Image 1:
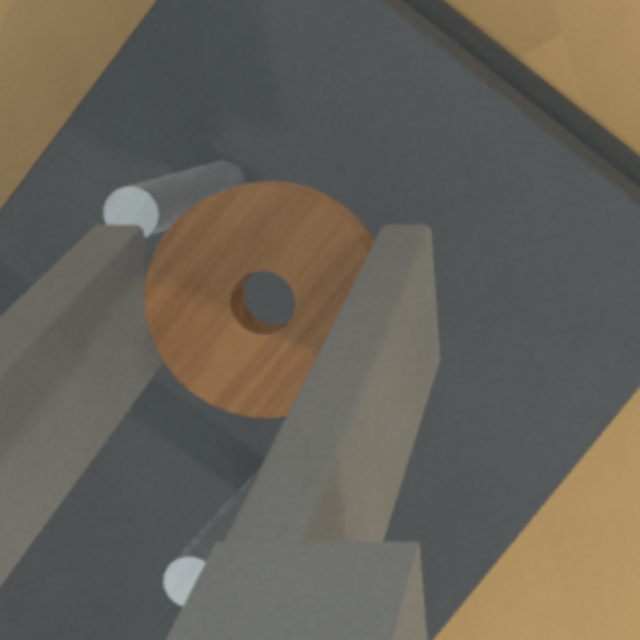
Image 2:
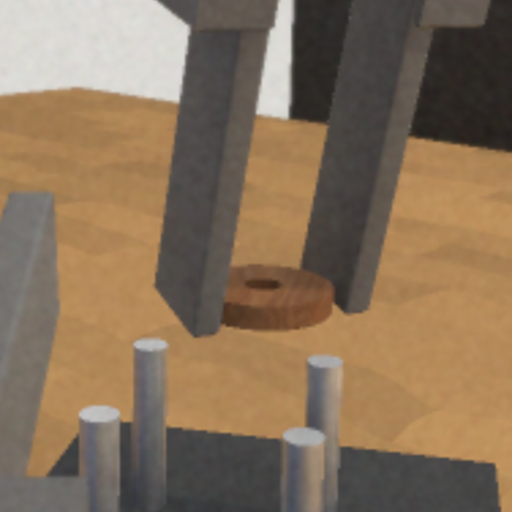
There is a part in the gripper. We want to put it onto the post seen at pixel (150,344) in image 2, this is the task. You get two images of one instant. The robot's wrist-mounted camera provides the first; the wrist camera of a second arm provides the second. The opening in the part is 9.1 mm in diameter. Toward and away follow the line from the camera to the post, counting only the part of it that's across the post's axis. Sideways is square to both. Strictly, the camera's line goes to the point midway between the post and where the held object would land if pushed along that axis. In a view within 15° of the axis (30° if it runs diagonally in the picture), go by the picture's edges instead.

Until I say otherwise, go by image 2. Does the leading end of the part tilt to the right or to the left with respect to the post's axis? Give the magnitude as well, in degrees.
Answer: 0 degrees
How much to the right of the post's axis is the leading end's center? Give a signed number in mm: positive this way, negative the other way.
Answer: 26
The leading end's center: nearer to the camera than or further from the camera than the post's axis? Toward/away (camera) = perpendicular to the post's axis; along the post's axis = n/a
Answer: further
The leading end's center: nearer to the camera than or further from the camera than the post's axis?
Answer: further
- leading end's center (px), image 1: (275, 294)
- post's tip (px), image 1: (131, 213)
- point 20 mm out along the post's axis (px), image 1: (69, 234)
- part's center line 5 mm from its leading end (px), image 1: (264, 301)
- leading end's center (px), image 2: (262, 307)
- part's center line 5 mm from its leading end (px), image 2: (262, 287)
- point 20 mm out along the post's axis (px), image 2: (151, 263)
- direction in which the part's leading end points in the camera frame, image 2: [-0.02, 0.98, 0.18]
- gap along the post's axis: 9 mm
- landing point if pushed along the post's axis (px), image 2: (261, 344)
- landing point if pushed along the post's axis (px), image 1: (293, 282)
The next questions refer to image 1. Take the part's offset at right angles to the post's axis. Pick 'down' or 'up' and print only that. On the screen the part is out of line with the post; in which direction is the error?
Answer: down
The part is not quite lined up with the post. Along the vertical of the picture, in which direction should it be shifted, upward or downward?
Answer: Upward
